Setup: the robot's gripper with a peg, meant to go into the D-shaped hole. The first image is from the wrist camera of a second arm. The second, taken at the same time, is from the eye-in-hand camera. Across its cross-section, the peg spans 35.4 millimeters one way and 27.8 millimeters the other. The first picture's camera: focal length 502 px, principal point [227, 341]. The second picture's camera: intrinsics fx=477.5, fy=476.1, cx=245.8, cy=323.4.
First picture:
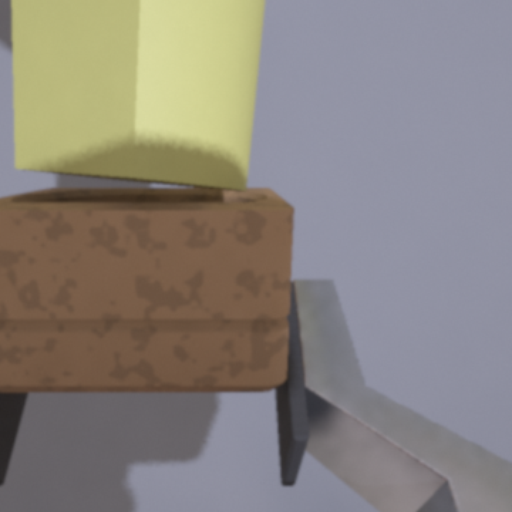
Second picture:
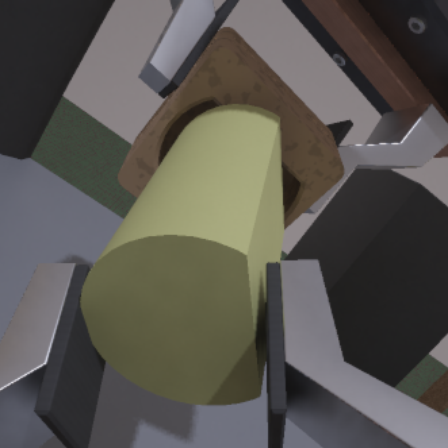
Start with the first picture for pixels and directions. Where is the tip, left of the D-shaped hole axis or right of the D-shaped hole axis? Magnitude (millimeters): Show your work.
Tip at [127, 179], D-shaped hole at [143, 196]
Gap along the axis ≈ 2.5 mm
Pushed straight in, it lands at [128, 197]
Its miss has a component of 15.3 px left
Scale that way ≈ 6.67 px/mm
Offset = 15.3 / 6.67 = 2.3 mm
=> 2.3 mm left
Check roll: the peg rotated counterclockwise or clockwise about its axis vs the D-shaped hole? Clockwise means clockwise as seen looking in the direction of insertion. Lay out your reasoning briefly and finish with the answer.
Across its tip, its midline runs from [39, 169] to [194, 187]
Matched to the D-shaped hole, that would run from [106, 175] to [142, 182]
So it's rolled about 42° clockwise
=> clockwise
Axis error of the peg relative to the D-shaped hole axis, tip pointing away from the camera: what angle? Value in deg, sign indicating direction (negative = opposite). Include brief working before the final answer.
If it were straight, the peg would be seen about 87° from end-on
It's seen about 91° from end-on
Its rear end leans 91 - 87 = 4° away from the camera, so its tip points toward the camera
=> -4
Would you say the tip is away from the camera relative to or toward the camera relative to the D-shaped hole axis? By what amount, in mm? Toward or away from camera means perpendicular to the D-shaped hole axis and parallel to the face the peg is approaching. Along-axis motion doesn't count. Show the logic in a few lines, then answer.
The first picture: tip at [127, 179], D-shaped hole at [143, 196]
The second picture: tip at [241, 180], D-shaped hole at [230, 175]
Let g be the gap along the axis, d the offset away from the first picture's camera, and s the offset to the right in the first picture
s ≈ -2.3 mm
In the first picture it looks 2.4 mm out along the axis: 1.0 g + 0.08 d = 2.4
In the second picture it looks 0.8 mm out along the axis: 0.41 g + 0.81 d - 0.42 s = 0.8
Solving: g = 2.5 mm, d = -1.5 mm
=> 1.5 mm toward
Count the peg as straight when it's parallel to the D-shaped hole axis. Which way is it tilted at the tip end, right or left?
left
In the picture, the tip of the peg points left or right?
left
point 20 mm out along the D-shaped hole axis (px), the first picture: [135, 47]
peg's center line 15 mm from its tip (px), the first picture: [131, 67]
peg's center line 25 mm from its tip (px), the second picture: [224, 232]
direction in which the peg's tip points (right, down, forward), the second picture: [0.13, -0.65, 0.75]
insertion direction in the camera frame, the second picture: [0.01, -0.66, 0.75]
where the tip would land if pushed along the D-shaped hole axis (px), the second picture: [241, 175]
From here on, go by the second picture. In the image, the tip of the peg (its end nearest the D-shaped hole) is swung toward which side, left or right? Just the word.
right
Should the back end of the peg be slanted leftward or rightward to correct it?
It should be slanted rightward.
